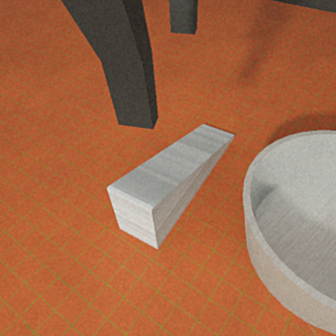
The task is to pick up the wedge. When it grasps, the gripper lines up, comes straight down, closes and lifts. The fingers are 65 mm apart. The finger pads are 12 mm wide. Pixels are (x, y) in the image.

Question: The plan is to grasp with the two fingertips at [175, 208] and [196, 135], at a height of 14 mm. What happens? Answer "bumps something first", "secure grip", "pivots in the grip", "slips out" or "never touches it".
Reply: bumps something first
